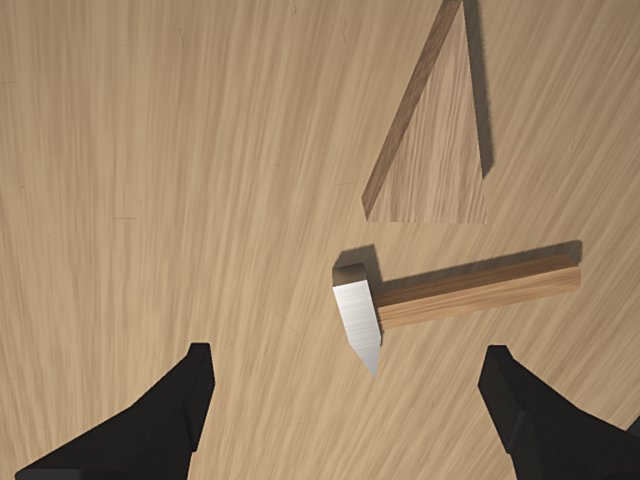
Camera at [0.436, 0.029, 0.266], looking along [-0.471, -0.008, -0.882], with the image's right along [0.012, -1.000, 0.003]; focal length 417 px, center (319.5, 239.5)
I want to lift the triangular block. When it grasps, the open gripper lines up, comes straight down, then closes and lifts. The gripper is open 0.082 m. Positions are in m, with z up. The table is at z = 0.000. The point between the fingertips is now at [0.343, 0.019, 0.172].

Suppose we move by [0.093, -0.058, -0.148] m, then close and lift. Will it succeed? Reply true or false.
true
